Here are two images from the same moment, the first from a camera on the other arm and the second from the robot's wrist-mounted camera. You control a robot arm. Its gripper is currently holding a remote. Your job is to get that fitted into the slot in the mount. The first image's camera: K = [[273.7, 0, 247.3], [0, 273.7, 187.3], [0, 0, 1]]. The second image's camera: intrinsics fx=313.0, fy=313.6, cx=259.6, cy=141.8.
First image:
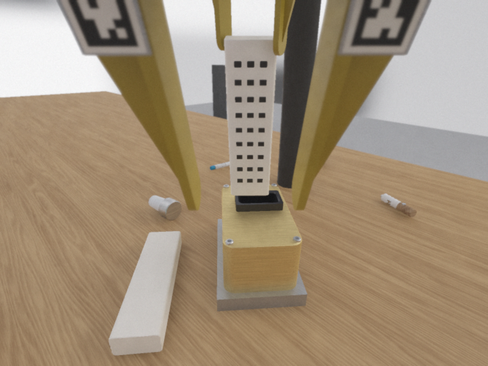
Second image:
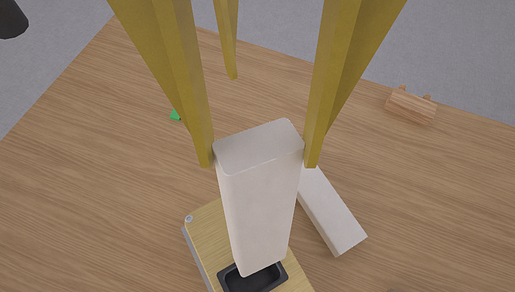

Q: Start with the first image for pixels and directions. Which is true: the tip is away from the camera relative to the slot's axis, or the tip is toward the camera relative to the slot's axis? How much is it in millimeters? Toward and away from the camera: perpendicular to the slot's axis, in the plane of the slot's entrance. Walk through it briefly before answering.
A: Tip at [249, 189], slot at [258, 197]
Gap along the axis ≈ 12.8 mm
Pushed straight in, it lands at [249, 201]
Its miss has a component of 4.6 px toward the camera
Scale that way ≈ 0.47 px/mm
Offset = 4.6 / 0.47 = 9.8 mm
Answer: 9.8 mm toward

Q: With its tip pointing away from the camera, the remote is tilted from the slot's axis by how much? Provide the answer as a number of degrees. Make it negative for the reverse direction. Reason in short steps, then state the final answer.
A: If it were straight, the remote would be seen about 64° from end-on
It's seen about 53° from end-on
Its tail end leans 64 - 53 = 11° toward the camera, so its tip points away from the camera
Answer: 11

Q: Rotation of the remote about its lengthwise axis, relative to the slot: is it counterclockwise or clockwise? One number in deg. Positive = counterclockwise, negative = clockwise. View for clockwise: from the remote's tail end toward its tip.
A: -5

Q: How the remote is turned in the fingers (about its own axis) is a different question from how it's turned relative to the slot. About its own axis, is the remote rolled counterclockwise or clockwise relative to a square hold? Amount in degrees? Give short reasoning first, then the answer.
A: Across its tip, its midline runs from [231, 189] to [268, 189]
Square in the fingers, that would run from [233, 185] to [267, 194]
So it's rolled about 25° counterclockwise
Answer: 25° counterclockwise

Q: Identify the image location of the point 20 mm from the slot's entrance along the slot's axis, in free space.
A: [259, 178]

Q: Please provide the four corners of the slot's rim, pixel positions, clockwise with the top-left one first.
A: [238, 192], [275, 191], [279, 201], [239, 202]

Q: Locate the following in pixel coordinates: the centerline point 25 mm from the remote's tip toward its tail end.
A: [249, 167]

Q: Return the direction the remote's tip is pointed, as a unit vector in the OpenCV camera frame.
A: [0.00, 0.80, 0.59]

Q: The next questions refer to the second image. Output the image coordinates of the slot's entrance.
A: [252, 276]

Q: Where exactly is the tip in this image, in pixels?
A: [259, 255]

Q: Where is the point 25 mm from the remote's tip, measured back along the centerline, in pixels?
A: [259, 242]

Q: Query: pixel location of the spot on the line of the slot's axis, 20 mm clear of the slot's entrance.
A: [253, 273]

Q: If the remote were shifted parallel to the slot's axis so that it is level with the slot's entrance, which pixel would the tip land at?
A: [258, 258]
